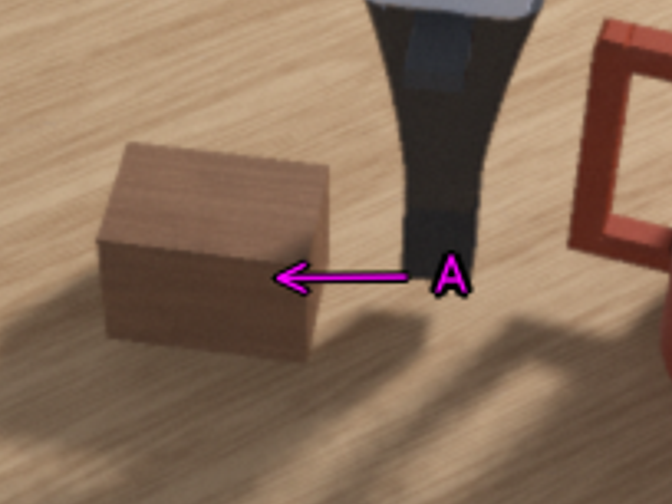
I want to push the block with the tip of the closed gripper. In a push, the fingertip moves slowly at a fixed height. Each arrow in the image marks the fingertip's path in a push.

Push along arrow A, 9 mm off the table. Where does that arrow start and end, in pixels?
From [406, 276] to [278, 278]

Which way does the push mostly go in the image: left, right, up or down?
left

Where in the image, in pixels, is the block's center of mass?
[217, 252]

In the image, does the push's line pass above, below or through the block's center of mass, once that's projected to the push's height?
Through it

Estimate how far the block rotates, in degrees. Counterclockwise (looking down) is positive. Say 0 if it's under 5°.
0
